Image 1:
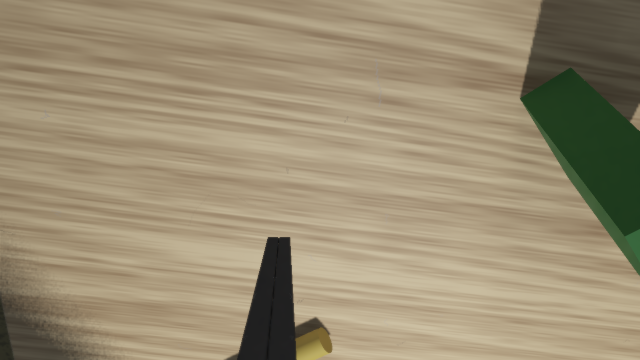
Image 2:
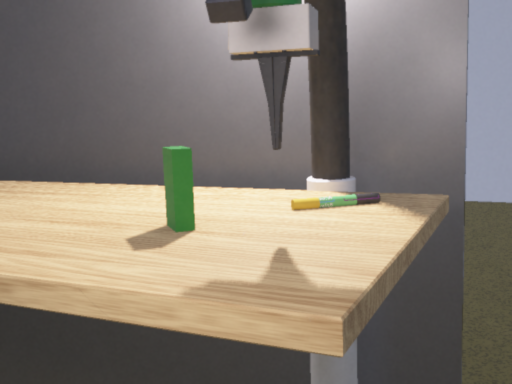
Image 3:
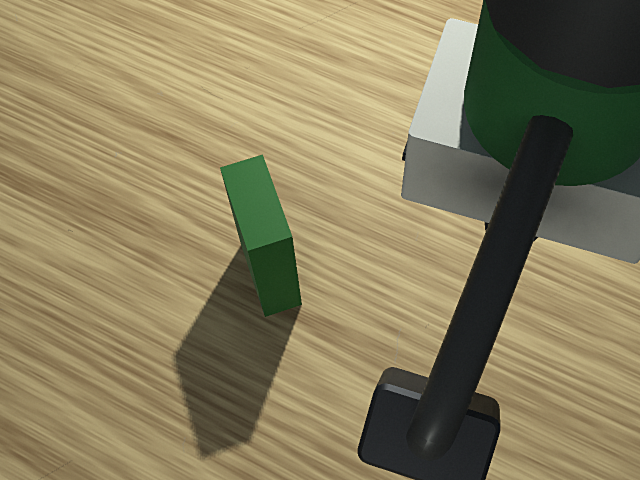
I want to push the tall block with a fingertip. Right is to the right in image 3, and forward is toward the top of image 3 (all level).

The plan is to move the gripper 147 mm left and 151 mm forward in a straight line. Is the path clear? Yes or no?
Yes
